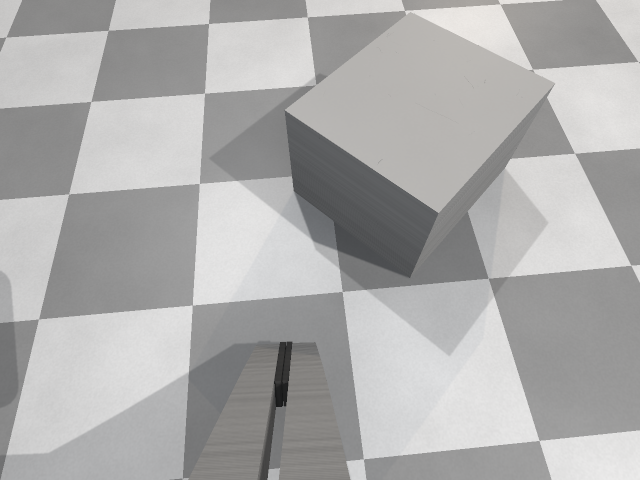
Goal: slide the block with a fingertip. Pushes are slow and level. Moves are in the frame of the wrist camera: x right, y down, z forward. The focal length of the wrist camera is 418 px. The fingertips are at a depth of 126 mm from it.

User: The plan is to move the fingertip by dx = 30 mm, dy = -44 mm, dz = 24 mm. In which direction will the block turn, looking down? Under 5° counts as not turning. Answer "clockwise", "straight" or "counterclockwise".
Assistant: straight
